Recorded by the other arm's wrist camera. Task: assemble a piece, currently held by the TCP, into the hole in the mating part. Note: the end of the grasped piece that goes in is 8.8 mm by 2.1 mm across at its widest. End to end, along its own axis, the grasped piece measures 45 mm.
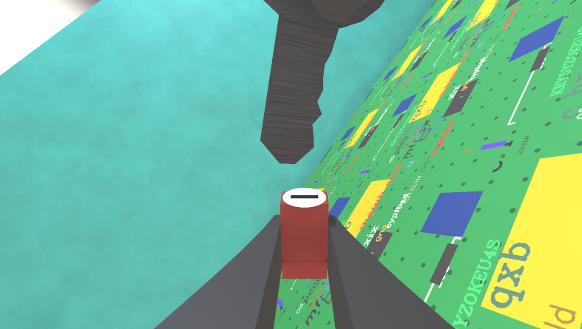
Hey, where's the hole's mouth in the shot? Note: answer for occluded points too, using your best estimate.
(304, 197)
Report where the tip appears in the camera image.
(285, 161)
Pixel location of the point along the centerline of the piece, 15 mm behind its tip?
(302, 66)
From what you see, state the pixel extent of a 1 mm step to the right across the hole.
2.9
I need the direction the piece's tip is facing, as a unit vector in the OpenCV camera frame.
[-0.19, 0.94, 0.28]
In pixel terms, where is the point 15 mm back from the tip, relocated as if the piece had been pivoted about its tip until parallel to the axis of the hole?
(283, 64)
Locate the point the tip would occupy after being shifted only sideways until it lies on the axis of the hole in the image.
(304, 111)
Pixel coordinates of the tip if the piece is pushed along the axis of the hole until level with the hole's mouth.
(288, 304)
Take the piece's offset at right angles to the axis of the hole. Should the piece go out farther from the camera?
Yes
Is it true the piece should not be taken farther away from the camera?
No
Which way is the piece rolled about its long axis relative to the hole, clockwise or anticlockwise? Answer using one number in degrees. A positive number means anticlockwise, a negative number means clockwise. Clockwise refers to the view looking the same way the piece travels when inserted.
25
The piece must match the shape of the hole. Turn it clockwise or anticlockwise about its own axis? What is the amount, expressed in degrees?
25° clockwise
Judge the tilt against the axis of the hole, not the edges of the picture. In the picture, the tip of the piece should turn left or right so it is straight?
right
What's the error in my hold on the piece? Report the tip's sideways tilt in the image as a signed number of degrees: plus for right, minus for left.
-11°
